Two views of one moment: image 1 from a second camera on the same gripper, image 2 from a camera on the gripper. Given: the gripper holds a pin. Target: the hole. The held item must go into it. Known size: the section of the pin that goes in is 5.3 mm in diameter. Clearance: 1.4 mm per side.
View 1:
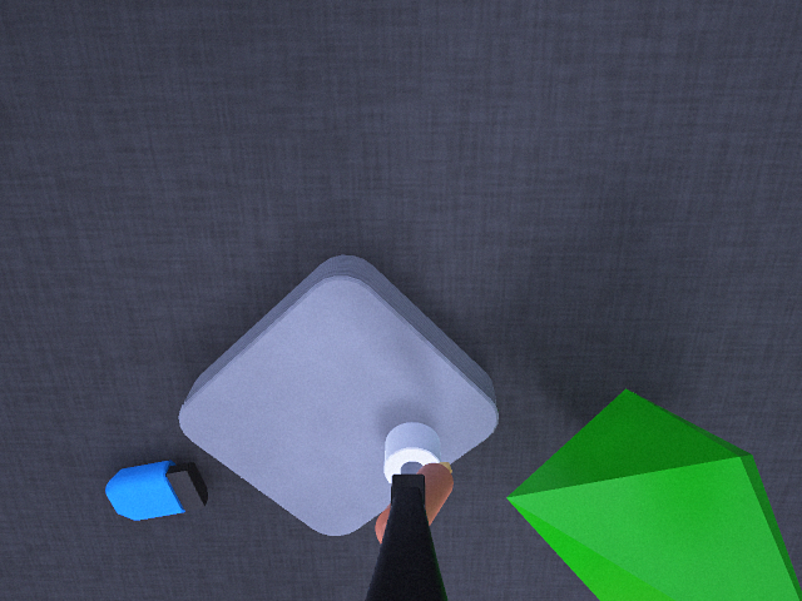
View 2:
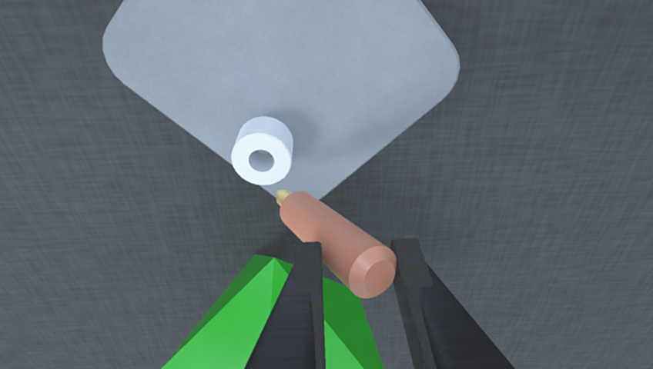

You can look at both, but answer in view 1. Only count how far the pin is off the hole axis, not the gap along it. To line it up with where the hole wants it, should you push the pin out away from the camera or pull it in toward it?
Push out
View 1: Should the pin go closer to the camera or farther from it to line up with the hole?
Farther
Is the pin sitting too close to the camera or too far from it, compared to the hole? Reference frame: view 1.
Too close
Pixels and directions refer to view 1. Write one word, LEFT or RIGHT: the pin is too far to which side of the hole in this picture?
RIGHT
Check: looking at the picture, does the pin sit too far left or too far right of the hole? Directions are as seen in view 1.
Too far right
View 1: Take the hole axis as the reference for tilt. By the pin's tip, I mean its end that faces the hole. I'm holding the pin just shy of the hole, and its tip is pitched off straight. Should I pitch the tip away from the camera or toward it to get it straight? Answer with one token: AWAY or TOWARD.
TOWARD
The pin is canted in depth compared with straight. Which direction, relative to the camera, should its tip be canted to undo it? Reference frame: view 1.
Toward the camera
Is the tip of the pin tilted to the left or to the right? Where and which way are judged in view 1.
The tip is tilted to the right.
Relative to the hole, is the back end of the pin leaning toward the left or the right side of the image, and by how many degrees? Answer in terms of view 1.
Toward the left side, 14 degrees
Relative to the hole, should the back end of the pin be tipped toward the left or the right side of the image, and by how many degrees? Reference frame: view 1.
Toward the right side, 14 degrees
